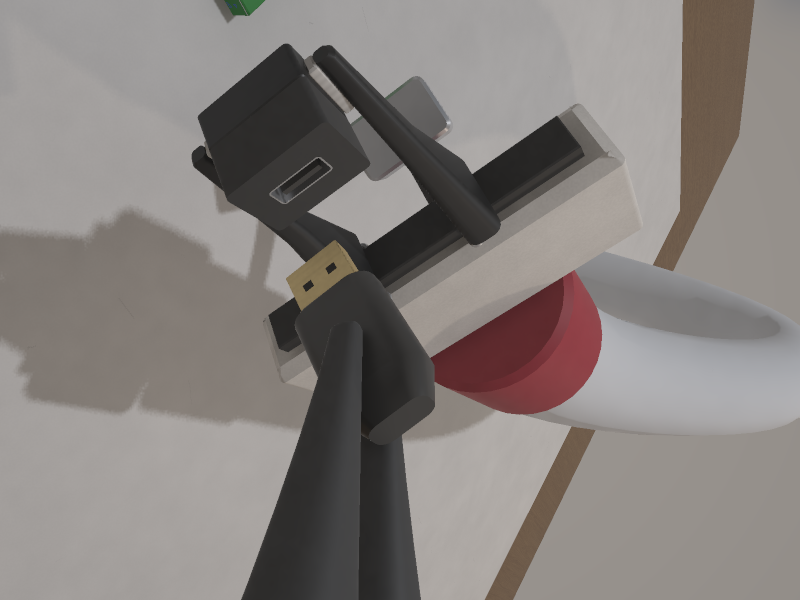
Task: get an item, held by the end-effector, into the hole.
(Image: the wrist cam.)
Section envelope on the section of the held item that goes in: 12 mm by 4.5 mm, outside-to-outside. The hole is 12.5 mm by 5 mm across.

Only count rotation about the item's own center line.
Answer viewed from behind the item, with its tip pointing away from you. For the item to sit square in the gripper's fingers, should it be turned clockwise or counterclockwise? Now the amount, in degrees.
Clockwise, 5.2°
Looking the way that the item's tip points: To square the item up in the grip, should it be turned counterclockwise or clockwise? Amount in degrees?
Clockwise, 5.2°
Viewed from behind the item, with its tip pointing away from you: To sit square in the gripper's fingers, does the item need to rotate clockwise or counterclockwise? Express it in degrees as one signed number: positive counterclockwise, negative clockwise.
-5.2
